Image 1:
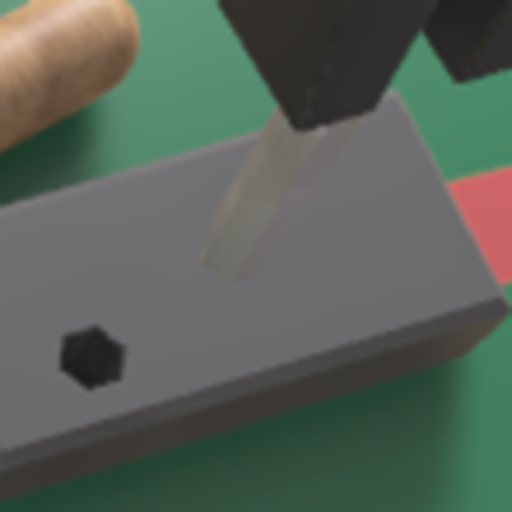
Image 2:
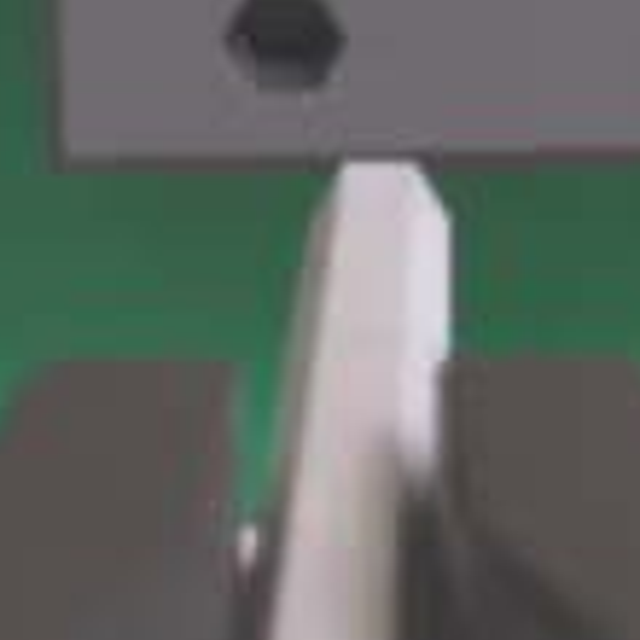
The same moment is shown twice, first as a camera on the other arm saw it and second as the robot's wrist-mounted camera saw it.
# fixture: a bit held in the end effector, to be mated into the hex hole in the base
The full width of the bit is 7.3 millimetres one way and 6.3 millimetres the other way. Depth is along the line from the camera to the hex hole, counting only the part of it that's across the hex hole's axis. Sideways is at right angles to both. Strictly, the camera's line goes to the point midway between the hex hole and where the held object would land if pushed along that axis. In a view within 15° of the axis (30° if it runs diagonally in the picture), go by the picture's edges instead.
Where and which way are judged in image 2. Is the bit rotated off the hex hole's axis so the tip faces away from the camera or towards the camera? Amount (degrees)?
Away, 3°

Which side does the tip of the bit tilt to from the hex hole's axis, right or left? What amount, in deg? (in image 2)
Right, 3°
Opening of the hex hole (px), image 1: (92, 358)
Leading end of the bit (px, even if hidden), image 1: (231, 255)
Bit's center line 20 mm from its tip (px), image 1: (293, 153)
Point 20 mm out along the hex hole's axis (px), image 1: (152, 277)
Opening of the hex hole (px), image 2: (282, 43)
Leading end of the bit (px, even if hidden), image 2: (379, 216)
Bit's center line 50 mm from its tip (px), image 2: (343, 618)
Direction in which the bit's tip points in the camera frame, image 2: [0.04, -0.17, 0.98]
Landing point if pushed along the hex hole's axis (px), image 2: (365, 81)
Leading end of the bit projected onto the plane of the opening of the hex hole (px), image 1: (144, 365)
